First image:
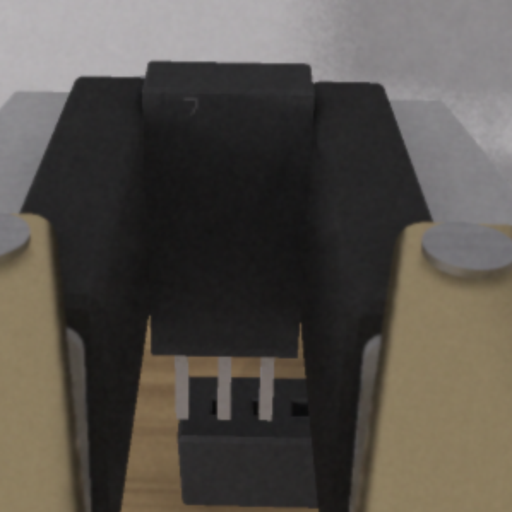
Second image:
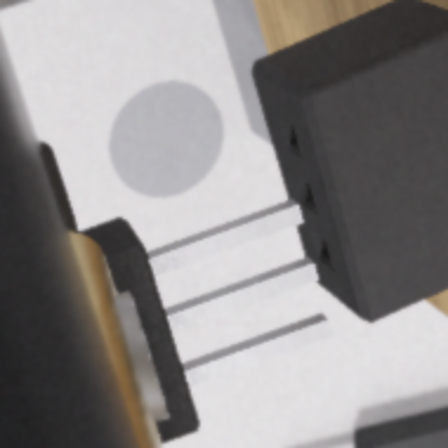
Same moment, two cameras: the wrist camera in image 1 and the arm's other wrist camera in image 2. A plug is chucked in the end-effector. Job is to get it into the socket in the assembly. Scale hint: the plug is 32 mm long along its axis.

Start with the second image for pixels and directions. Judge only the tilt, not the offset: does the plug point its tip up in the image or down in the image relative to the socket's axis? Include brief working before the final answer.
Tip at (312, 268)
10 mm back along its center line: (136, 332)
If it were straight, that would be at (142, 343)
The difference has a component of 12.8 px up in the image
At about 18.79 px/mm, that's 12.8 / 18.79 = 0.7 mm
Its rear end leans asin(0.7 / 10) = 4° that way, so its tip points down in the image
Answer: down
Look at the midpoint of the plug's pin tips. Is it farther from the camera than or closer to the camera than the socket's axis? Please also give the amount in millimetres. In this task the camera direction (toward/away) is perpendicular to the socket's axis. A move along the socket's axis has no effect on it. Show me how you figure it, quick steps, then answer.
The second image: tip at (312, 268), socket at (306, 195)
The first image: tip at (223, 414), socket at (261, 406)
Let g be the gap along the axis, d the offset away from the second image's camera, and s the offset downward in the second image
s ≈ 3.7 mm
In the second image it looks 1.2 mm out along the axis: 0.96 g + 0.29 d - 0.01 s = 1.2
In the first image it looks -0.7 mm out along the axis: 0.63 g + 0.69 d - 0.36 s = -0.7
Solving: g = 1.4 mm, d = -0.4 mm
Answer: closer, 0.4 mm
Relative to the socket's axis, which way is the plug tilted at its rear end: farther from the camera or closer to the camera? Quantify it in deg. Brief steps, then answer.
If it were straight, the plug would be seen about 74° from end-on
It's seen about 78° from end-on
Its rear end leans 78 - 74 = 4° farther from the camera, so its tip points closer to the camera
Answer: farther, 4 degrees
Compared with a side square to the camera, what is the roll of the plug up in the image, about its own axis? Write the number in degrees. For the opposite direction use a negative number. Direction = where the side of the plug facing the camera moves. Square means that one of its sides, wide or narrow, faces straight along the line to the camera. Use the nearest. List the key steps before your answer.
Across its tip, its midline runs from (295, 201) to (329, 332)
Square to the camera, that would run from (285, 198) to (340, 339)
So it's rolled about 27° down in the image
Answer: -27
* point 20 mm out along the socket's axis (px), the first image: (261, 234)
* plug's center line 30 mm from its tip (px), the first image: (228, 106)
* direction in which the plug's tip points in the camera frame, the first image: [-0.02, 0.86, 0.50]
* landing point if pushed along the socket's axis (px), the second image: (337, 257)
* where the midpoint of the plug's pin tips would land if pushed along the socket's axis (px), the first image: (224, 425)
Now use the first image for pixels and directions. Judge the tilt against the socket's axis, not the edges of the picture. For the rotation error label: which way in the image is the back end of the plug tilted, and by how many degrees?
Right, 2°
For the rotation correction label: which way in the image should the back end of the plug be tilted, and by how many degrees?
Left, 2°
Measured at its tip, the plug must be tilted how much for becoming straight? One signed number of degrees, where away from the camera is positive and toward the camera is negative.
+5°
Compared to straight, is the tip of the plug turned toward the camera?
Yes
